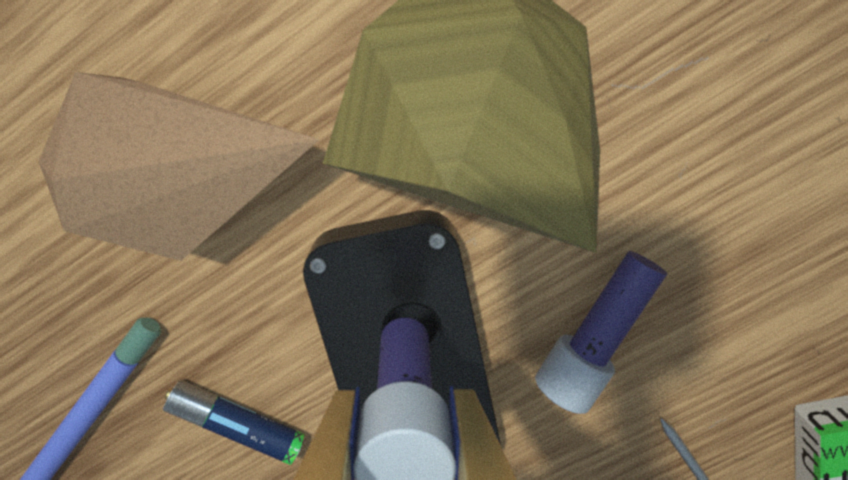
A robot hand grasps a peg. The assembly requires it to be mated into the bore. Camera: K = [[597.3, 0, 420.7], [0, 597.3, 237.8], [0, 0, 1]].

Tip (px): (404, 339)
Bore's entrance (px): (412, 329)
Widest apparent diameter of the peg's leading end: 47 px
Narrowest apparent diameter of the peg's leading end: 41 px
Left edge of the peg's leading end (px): (381, 338)
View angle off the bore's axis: 29 degrees
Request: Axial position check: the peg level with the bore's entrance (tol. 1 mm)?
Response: No
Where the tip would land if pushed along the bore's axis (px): (405, 310)
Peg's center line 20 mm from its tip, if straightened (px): (403, 383)
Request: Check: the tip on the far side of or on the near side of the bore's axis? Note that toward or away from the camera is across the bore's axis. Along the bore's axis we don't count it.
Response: Near side
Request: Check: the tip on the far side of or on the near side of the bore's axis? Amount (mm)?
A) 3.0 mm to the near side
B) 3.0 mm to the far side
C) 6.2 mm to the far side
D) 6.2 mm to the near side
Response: D
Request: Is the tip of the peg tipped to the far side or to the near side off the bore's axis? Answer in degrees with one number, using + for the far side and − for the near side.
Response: -1
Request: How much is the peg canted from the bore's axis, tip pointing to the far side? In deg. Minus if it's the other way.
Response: -1
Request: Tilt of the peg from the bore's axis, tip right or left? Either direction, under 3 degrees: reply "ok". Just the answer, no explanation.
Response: ok
